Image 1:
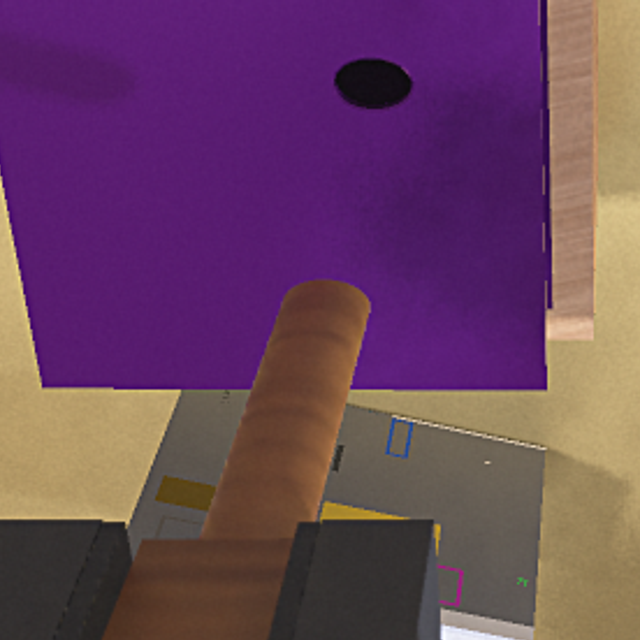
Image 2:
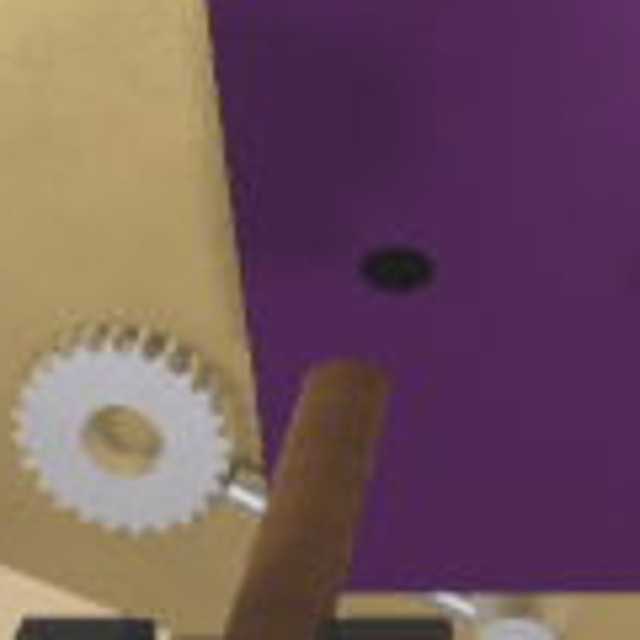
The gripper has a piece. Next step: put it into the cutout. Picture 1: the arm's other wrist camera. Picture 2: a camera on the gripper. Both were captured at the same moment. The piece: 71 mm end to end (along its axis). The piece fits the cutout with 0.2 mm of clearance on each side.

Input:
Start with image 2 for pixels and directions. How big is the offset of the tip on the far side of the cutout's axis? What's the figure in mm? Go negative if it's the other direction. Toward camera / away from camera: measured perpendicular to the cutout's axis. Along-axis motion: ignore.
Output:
-6

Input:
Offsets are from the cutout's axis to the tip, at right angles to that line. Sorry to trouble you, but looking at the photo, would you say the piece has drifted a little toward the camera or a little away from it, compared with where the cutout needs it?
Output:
toward

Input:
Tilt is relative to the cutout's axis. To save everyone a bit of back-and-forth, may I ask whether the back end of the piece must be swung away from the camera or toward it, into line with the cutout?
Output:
Toward
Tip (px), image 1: (326, 305)
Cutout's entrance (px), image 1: (372, 85)
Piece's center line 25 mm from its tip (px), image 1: (286, 436)
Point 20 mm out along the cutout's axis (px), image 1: (350, 155)
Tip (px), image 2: (346, 384)
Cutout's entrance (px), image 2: (396, 270)
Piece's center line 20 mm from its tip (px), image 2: (317, 491)
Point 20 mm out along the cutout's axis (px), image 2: (376, 343)
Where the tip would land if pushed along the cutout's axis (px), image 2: (394, 223)
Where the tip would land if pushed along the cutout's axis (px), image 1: (375, 135)

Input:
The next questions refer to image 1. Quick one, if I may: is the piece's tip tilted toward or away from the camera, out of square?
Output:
Away

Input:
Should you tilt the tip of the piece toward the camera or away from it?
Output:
toward
